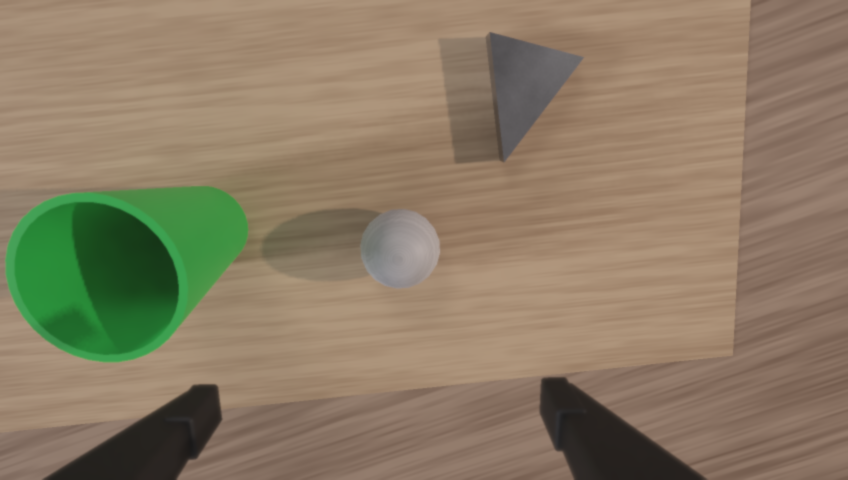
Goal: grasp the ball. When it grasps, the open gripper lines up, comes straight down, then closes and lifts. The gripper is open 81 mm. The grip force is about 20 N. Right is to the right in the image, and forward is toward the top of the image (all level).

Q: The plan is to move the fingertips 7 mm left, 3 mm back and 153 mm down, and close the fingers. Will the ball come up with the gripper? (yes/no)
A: yes
